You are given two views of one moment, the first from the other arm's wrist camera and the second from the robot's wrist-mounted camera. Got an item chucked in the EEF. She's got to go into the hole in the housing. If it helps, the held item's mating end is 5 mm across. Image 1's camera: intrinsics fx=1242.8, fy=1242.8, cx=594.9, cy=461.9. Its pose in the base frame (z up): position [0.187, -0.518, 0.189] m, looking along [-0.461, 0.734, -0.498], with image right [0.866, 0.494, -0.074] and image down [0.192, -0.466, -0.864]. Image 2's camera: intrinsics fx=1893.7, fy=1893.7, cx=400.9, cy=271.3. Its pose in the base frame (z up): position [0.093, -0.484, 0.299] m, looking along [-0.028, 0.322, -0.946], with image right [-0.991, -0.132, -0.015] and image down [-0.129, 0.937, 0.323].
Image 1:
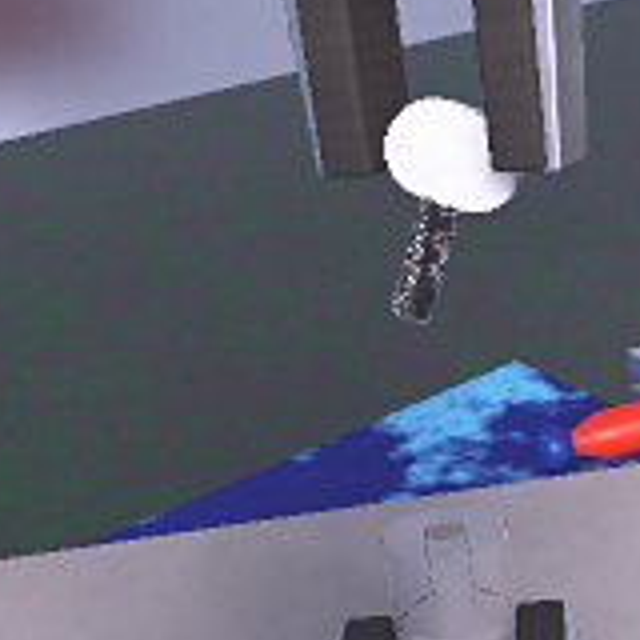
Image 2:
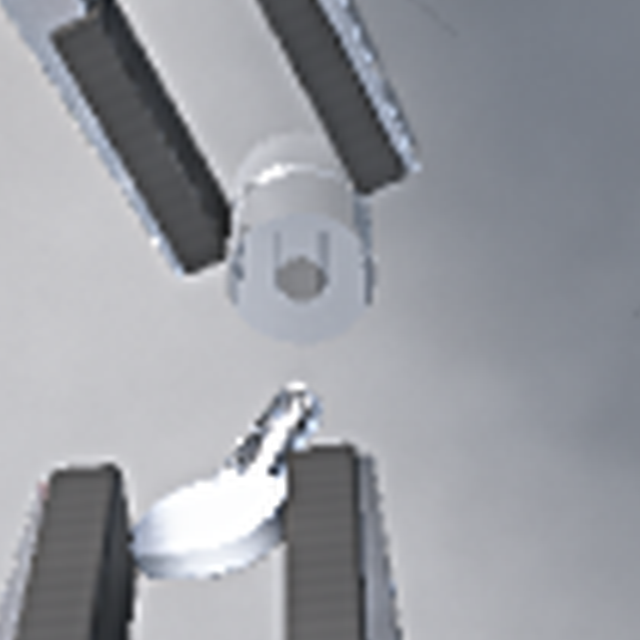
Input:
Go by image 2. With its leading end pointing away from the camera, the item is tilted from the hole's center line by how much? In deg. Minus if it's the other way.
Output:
-4
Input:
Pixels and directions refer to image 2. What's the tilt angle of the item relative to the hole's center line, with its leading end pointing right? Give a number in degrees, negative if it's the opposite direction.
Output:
23
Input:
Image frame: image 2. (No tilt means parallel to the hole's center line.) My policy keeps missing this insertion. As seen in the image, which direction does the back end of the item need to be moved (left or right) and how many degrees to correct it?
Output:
Right, 23 degrees
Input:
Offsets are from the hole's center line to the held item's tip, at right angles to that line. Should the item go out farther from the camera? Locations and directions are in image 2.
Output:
Yes
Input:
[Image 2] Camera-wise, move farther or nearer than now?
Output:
Farther
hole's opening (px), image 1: (445, 530)
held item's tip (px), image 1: (411, 313)
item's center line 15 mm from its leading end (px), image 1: (444, 195)
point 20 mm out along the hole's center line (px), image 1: (425, 382)
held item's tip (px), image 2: (300, 406)
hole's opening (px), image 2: (301, 279)
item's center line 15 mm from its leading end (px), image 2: (234, 496)
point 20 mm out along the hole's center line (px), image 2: (300, 371)
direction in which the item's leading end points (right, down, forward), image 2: [0.35, -0.48, 0.81]
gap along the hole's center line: 29.0 mm
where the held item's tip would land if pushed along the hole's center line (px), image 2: (300, 269)
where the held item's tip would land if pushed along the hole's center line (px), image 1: (440, 534)
